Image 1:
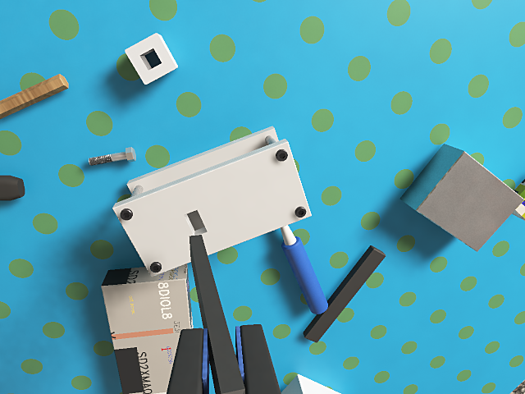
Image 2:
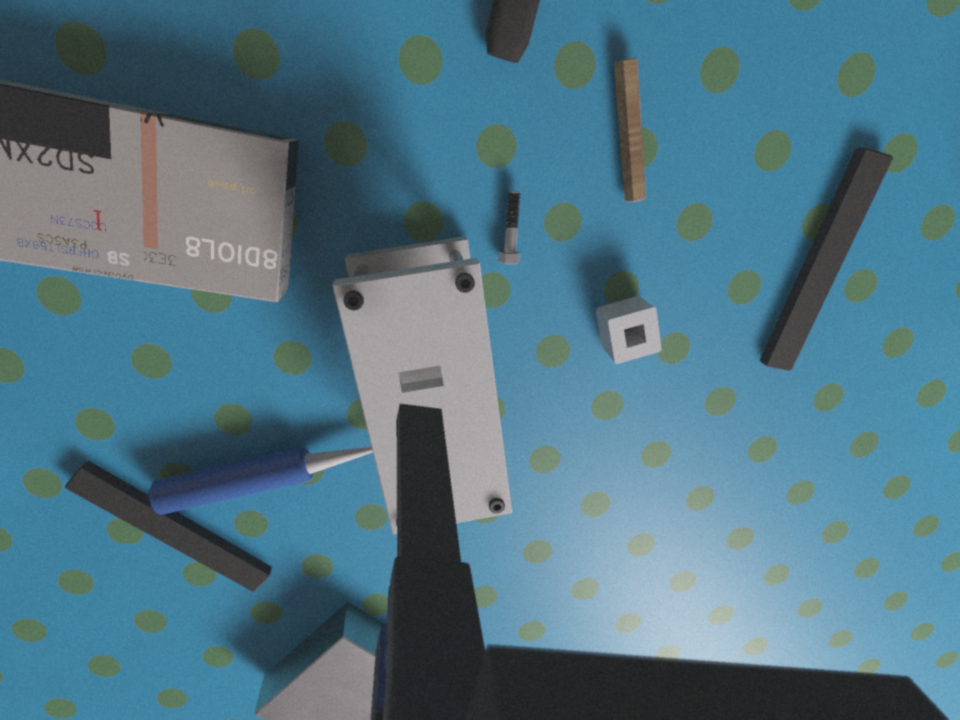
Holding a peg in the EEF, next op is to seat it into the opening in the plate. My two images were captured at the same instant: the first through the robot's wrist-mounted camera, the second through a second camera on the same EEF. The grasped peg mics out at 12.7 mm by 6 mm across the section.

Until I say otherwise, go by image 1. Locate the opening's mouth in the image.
(195, 223)

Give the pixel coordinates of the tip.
(196, 246)

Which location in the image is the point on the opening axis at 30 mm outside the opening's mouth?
(194, 251)

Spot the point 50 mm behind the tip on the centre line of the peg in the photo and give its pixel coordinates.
(210, 308)

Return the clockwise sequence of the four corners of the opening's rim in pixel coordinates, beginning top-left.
(183, 214), (197, 209), (207, 231), (194, 236)

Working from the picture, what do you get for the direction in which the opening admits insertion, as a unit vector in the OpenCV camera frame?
[-0.14, -0.36, 0.92]

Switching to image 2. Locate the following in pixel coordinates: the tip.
(418, 412)

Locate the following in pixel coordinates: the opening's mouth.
(421, 379)

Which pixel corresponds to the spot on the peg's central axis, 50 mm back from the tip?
(427, 539)

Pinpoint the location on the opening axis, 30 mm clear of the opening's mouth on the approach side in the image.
(423, 421)

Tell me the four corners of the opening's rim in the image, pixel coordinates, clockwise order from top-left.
(397, 372), (440, 365), (444, 385), (401, 393)

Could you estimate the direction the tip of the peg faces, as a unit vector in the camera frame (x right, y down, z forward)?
[-0.13, -0.51, 0.85]

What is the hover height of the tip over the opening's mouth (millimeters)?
24 mm

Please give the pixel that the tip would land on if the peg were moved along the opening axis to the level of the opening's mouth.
(417, 380)

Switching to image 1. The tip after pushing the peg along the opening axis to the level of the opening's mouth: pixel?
(196, 225)

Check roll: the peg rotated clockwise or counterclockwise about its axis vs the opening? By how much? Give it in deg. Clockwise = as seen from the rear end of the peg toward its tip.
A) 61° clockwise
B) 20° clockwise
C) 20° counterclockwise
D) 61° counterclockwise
B

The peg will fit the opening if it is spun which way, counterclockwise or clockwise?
counterclockwise

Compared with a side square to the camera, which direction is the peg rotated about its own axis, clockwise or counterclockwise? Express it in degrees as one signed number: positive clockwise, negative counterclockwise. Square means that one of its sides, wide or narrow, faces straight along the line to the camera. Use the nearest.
9

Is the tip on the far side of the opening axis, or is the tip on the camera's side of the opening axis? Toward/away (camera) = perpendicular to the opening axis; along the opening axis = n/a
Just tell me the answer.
far side

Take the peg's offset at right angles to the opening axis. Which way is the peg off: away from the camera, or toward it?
away

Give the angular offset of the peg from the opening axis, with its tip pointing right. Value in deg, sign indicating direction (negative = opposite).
-7

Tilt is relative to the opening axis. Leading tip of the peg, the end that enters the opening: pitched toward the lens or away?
Away

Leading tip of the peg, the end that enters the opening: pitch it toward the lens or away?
Toward the lens
